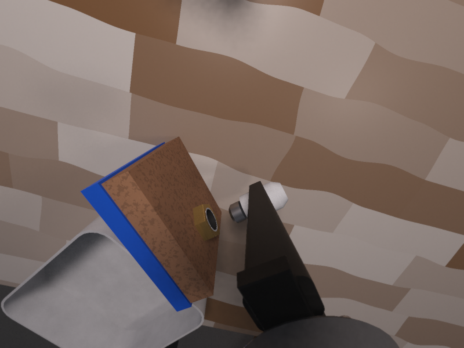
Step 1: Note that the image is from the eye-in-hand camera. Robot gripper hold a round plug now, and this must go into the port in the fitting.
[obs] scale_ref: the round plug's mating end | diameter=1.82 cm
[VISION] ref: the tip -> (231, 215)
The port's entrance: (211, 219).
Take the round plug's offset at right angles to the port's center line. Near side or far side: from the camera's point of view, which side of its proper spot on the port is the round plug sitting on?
Far side
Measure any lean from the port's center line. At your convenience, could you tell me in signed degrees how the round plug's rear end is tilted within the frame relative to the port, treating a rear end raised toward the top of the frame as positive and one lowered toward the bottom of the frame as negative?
+2°
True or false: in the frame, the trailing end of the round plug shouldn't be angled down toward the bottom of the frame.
False
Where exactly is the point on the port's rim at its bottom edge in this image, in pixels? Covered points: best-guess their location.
(215, 229)
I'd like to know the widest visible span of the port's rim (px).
22 px
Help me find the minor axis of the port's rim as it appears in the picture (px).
7 px
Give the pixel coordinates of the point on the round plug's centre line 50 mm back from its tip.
(282, 191)
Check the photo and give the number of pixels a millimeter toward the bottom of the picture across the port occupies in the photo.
1.2
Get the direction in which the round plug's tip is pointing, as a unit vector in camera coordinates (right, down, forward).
[-0.88, 0.44, 0.17]
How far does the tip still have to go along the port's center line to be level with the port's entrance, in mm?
13.3 mm
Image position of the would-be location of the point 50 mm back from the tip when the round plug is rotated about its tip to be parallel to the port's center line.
(283, 193)
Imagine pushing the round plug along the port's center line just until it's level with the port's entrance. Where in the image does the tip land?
(218, 220)
